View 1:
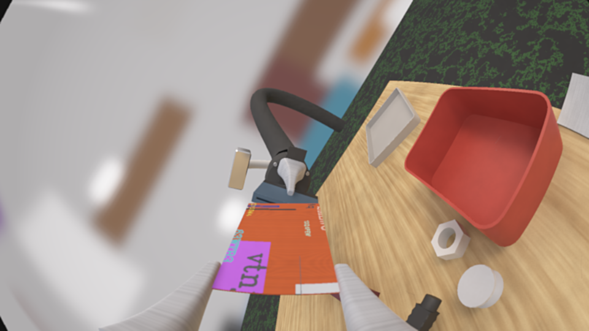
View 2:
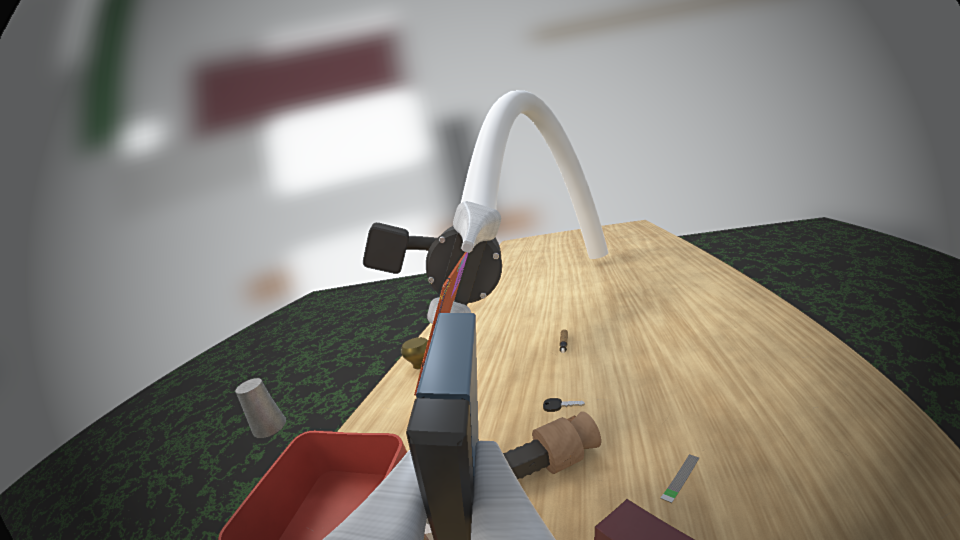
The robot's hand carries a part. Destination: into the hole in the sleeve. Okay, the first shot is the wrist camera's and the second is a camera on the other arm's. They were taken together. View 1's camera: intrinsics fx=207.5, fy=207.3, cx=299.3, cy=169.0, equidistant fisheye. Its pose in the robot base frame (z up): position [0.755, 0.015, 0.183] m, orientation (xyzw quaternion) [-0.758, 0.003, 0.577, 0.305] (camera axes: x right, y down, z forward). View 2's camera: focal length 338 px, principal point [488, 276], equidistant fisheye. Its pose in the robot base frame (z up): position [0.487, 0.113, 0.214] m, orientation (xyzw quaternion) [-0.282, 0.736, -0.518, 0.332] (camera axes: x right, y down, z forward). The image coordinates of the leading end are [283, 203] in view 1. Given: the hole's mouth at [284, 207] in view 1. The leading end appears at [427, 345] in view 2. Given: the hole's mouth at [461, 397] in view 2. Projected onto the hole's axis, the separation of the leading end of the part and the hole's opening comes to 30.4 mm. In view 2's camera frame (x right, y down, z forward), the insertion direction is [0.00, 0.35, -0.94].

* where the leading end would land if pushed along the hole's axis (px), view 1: [288, 191]
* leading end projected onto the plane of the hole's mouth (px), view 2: [414, 393]
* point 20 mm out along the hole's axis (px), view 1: [281, 216]
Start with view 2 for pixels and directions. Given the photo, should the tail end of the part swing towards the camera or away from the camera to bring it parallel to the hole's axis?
towards
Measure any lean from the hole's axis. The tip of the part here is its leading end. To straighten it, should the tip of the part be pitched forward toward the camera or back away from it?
The tip should be pitched back away from the camera.
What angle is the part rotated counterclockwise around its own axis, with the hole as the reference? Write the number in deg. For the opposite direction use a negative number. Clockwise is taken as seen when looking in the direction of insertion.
+17
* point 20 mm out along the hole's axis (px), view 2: [465, 363]
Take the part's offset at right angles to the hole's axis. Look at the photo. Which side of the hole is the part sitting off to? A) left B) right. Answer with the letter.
A
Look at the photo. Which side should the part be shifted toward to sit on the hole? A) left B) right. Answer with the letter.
B
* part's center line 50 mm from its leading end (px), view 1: [279, 243]
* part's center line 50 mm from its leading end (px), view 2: [448, 305]
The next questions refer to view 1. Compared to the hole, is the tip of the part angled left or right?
Left.
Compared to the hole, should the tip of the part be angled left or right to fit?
Right.
